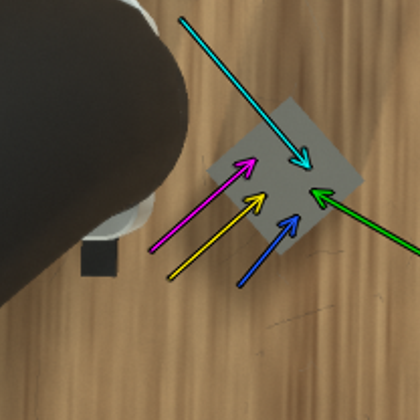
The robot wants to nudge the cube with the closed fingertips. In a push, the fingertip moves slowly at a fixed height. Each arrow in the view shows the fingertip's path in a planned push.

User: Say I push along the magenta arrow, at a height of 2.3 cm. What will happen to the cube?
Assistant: It slides, and turns clockwise by about 30° (seen from above).
